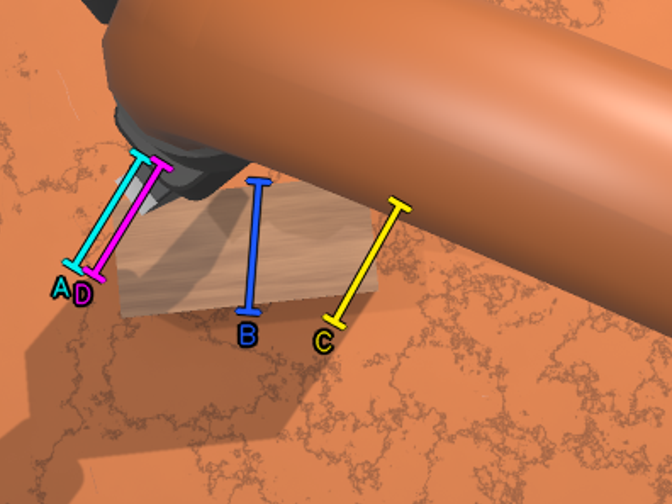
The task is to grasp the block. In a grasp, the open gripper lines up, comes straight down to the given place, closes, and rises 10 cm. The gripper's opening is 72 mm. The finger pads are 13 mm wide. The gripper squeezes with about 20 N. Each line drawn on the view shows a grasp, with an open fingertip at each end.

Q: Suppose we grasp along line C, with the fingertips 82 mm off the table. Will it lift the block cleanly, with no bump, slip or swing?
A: No.
